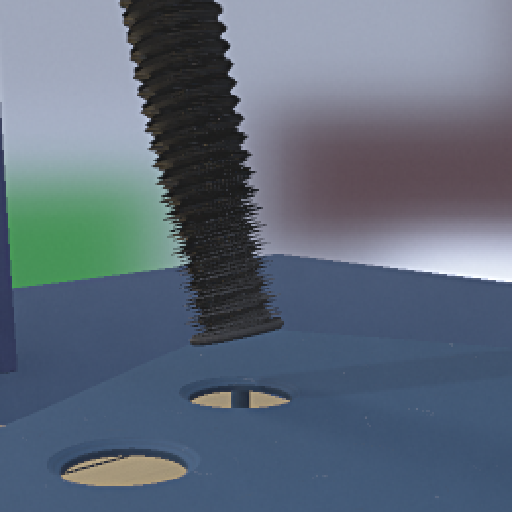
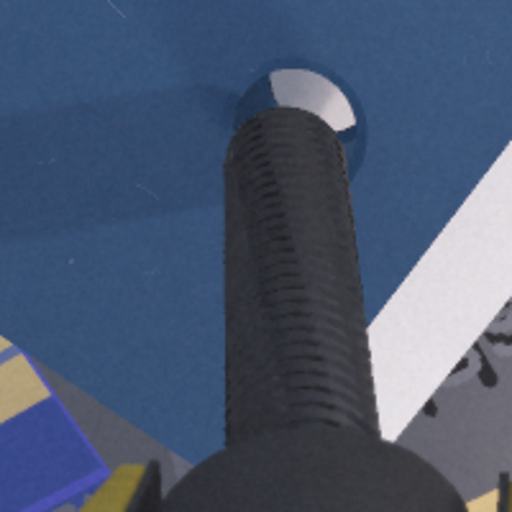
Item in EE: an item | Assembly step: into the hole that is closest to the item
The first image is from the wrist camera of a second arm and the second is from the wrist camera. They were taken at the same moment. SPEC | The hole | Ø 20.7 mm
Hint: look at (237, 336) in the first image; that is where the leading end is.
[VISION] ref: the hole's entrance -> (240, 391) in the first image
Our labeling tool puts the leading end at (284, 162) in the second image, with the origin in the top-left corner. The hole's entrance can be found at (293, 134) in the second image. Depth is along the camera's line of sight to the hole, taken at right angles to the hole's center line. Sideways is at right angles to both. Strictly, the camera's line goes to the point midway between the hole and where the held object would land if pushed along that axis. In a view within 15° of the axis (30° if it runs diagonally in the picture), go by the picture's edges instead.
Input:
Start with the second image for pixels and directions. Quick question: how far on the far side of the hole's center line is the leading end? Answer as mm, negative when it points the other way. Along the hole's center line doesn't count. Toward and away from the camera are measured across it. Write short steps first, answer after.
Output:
The second image: leading end at (284, 162), hole at (293, 134)
The first image: leading end at (237, 336), hole at (240, 391)
Let g be the gap along the axis, d the offset away from the second image's camera, and s the offset to the right in the second image
s ≈ 0.9 mm
In the second image it looks 4.5 mm out along the axis: 0.28 g + 0.96 d - 0.01 s = 4.5
In the first image it looks 10.9 mm out along the axis: 0.97 g + 0.24 d + 0.08 s = 10.9
Solving: g = 10.8 mm, d = 1.6 mm
Answer: +1.6
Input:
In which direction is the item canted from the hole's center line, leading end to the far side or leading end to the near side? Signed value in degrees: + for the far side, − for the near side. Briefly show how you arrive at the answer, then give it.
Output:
Leading end at (284, 162)
50 mm back along its center line: (295, 320)
If it were straight, that would be at (232, 259)
The difference has a component of 26.0 px to the far side
At about 6.9 px/mm, that's 26.0 / 6.9 = 3.8 mm
Its back end leans asin(3.8 / 50) = 4° that way, so its leading end points to the near side
Answer: -4
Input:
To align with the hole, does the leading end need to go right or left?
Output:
Left
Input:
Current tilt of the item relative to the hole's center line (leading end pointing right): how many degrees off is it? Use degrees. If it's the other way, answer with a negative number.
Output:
-13
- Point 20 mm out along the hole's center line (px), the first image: (239, 292)
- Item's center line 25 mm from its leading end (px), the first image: (212, 211)
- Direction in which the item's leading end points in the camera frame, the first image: [0.20, 0.97, 0.11]
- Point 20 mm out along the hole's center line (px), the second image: (276, 166)
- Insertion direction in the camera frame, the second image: [0.12, -0.48, 0.87]
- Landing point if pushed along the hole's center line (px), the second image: (294, 144)
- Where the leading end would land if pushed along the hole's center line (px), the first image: (238, 389)
